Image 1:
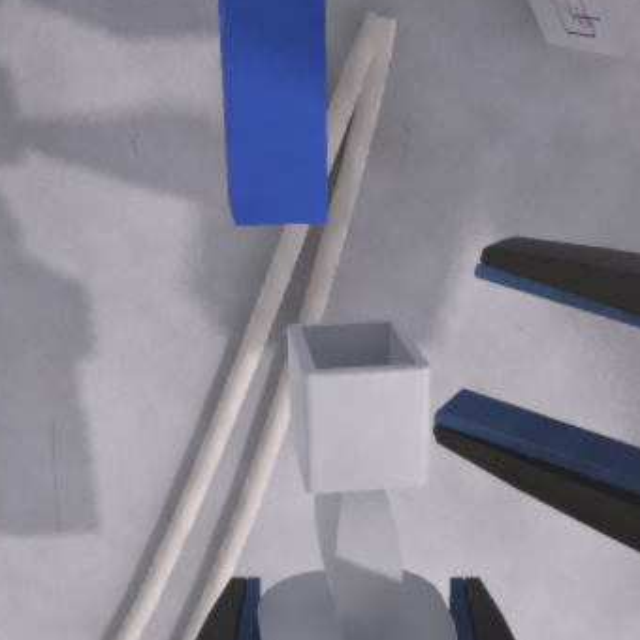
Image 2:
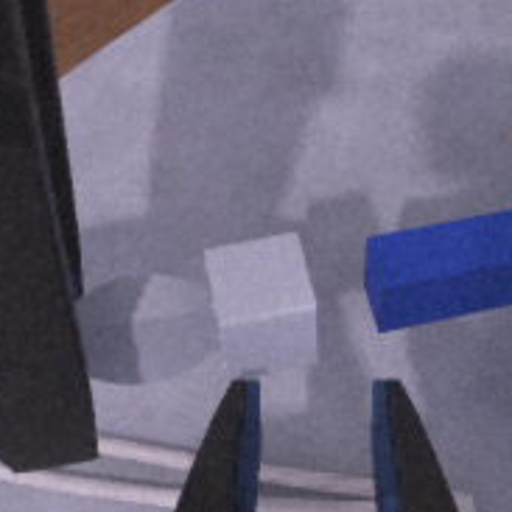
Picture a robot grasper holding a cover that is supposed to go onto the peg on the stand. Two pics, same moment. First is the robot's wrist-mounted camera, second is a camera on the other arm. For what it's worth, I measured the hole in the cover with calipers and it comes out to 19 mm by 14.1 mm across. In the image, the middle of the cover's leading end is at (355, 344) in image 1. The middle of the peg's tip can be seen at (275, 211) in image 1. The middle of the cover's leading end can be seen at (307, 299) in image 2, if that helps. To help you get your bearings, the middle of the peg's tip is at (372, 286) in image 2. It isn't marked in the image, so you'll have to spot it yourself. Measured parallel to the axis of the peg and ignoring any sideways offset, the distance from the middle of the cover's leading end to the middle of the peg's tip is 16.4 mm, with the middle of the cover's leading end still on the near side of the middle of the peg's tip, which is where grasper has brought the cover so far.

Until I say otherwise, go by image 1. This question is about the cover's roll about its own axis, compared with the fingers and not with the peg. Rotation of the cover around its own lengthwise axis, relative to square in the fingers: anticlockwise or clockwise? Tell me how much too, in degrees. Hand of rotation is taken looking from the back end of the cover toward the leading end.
clockwise, 9 degrees

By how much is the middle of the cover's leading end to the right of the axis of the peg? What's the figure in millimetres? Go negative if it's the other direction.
+12

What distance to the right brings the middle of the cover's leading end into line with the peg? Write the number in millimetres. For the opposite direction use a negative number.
-12
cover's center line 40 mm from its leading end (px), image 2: (106, 338)
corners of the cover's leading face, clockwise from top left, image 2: (296, 228), (318, 306), (318, 365), (298, 292)
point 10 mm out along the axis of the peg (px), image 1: (277, 275)
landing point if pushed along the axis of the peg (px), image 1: (355, 232)
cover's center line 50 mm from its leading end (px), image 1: (355, 629)

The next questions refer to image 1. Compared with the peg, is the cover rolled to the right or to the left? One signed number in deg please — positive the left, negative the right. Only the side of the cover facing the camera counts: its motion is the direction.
0

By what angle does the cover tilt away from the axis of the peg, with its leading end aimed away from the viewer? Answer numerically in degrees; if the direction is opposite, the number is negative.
0

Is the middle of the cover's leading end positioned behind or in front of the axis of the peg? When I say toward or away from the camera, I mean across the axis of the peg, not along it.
in front

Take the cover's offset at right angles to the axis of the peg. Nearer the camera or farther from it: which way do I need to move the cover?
Farther from it.
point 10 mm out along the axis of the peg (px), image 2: (327, 295)
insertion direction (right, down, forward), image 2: [0.97, -0.19, 0.13]
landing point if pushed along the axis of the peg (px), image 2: (388, 282)

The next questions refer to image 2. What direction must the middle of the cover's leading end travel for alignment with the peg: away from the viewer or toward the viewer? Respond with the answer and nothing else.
away

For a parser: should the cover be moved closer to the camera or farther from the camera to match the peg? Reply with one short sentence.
It should be moved farther from the camera.
